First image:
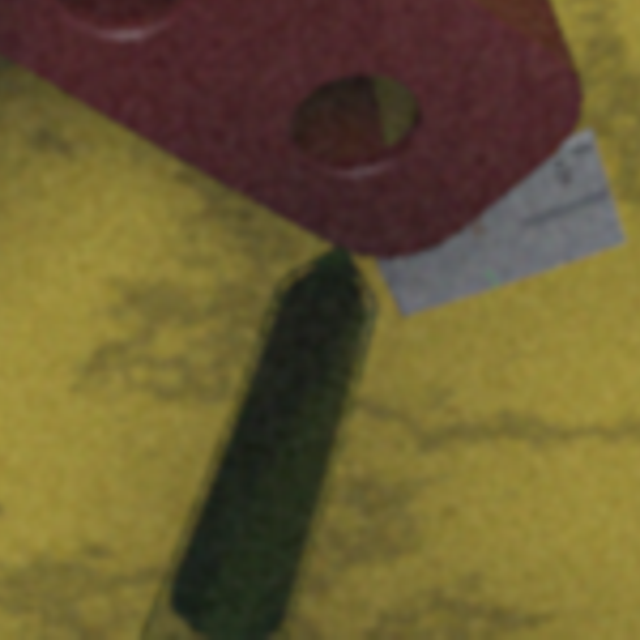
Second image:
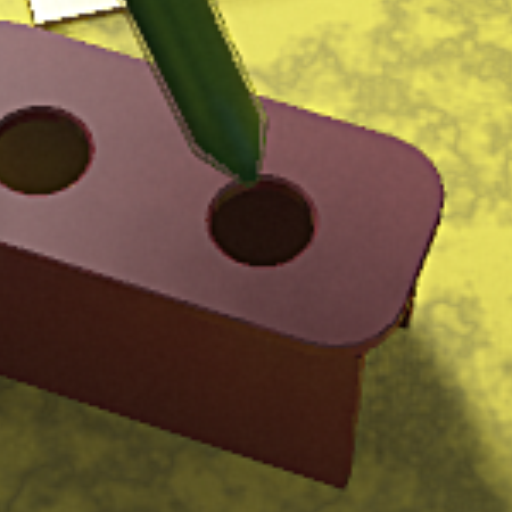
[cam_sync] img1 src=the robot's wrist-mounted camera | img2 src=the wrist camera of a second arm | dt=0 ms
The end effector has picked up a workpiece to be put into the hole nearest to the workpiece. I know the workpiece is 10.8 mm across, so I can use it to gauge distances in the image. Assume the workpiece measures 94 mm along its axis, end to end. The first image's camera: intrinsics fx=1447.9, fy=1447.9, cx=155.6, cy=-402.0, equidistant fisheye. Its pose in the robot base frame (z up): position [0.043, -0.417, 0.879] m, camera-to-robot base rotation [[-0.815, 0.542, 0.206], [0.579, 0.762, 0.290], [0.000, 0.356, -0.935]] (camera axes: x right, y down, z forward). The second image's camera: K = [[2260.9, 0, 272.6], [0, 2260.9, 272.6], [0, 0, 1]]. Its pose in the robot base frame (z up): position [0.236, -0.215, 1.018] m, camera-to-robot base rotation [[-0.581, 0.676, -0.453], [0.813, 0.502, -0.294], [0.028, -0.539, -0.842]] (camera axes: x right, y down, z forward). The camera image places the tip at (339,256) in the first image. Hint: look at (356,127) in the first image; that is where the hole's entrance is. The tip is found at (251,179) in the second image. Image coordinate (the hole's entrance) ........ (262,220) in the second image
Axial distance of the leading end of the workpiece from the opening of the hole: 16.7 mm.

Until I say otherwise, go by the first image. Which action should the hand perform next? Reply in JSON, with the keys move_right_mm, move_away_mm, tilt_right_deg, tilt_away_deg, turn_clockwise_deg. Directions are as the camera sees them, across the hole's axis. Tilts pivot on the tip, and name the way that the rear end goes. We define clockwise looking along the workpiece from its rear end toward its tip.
{"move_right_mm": 3.9, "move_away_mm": -3.2, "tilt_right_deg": 13, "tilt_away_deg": 16, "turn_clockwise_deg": 0}
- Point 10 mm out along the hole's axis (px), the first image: (366,187)
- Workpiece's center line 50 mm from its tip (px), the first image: (233,584)
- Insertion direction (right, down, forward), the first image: [0.00, -0.36, 0.93]
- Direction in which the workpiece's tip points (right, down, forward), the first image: [0.27, -0.12, 0.96]
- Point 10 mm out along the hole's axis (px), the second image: (264,179)
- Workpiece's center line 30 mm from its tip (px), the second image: (176,22)
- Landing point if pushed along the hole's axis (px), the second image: (248,248)
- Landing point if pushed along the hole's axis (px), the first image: (325,152)
